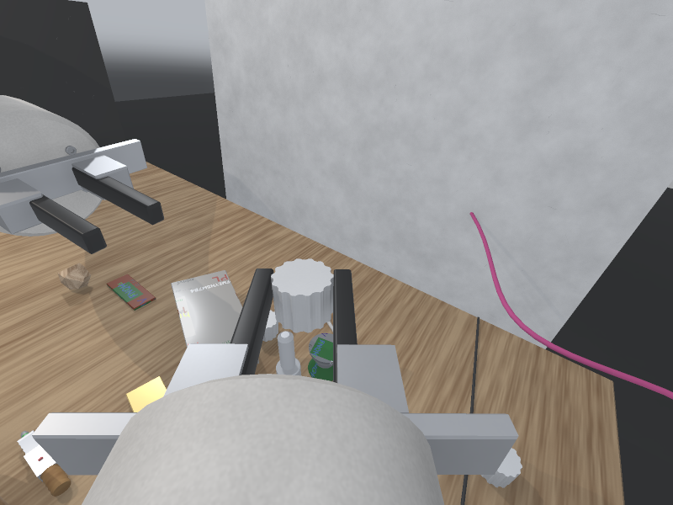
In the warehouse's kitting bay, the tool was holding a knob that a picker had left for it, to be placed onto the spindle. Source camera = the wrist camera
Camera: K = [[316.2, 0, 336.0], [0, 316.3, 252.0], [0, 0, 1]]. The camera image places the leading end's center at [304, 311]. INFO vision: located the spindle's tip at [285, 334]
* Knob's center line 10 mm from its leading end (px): [303, 293]
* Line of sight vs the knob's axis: 47°
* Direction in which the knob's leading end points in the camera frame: [-0.02, 0.84, 0.54]
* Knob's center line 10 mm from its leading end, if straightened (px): [303, 293]
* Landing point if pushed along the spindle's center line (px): [305, 349]
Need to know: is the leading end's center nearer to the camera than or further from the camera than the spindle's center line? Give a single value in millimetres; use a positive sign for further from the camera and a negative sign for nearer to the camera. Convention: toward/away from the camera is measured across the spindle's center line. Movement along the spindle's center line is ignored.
-10.9
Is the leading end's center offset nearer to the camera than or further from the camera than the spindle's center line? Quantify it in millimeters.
10.9 mm nearer
